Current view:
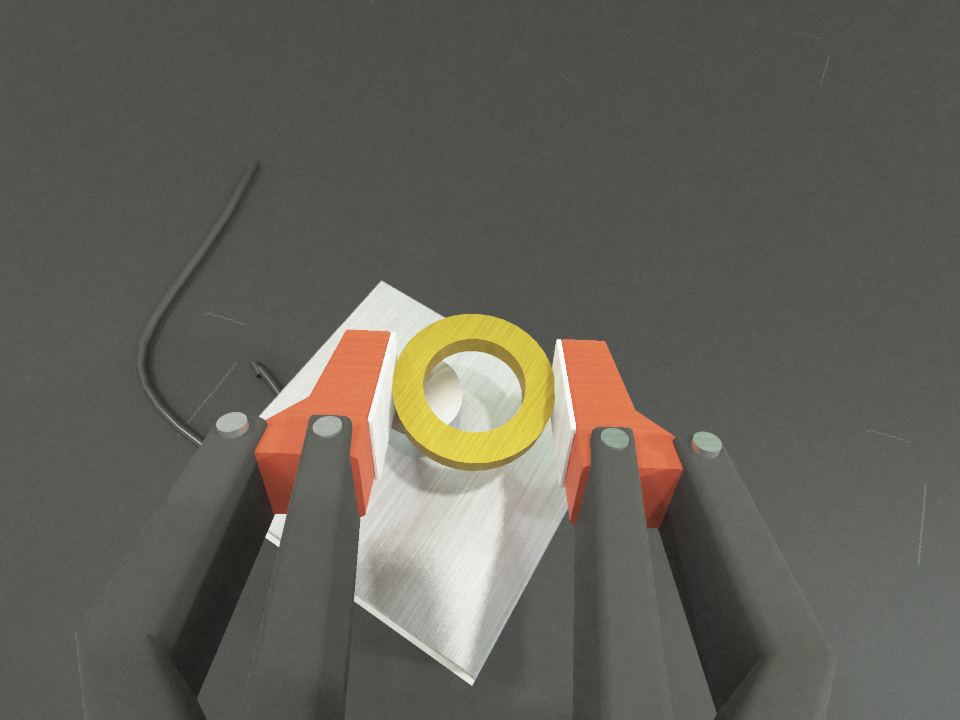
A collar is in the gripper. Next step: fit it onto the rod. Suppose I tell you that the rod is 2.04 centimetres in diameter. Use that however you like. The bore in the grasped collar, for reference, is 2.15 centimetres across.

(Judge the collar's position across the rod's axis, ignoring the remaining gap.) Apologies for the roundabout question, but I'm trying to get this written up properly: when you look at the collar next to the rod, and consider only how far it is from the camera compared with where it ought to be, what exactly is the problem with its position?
It's too close to the camera
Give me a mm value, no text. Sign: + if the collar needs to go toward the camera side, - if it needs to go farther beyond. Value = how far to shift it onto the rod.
-3.0
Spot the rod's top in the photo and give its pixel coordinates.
(418, 393)
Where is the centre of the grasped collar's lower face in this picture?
(473, 394)
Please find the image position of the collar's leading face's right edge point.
(550, 397)
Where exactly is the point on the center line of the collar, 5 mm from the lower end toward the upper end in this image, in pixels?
(474, 385)
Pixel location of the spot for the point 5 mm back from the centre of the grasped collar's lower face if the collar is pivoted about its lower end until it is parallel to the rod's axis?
(474, 385)
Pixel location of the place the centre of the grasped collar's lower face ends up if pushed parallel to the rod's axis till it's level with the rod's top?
(471, 407)
